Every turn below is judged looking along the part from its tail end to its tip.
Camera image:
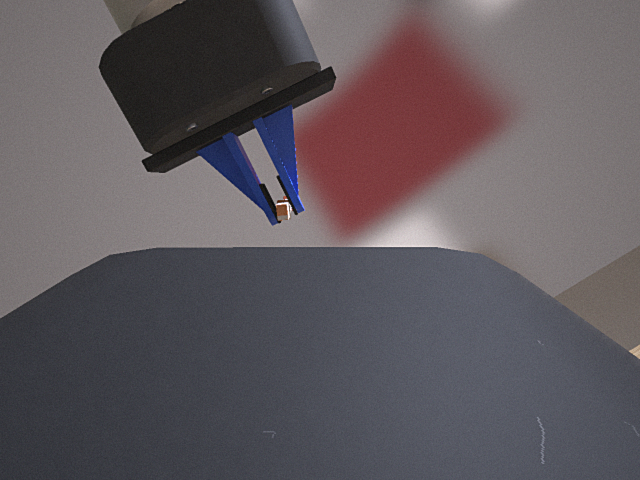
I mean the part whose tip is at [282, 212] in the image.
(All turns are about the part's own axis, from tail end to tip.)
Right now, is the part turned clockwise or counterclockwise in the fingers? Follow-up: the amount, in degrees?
20.2° counterclockwise
